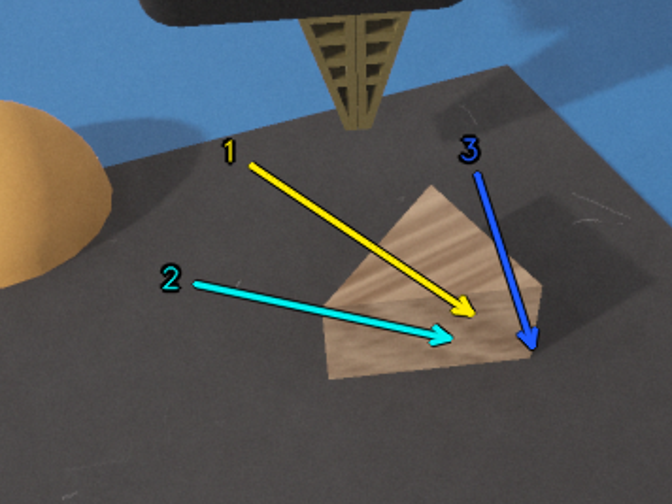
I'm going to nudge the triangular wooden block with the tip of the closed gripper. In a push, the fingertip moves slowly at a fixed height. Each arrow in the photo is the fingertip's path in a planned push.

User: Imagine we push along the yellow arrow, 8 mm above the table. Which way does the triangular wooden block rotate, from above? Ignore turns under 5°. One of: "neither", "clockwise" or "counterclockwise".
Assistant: clockwise
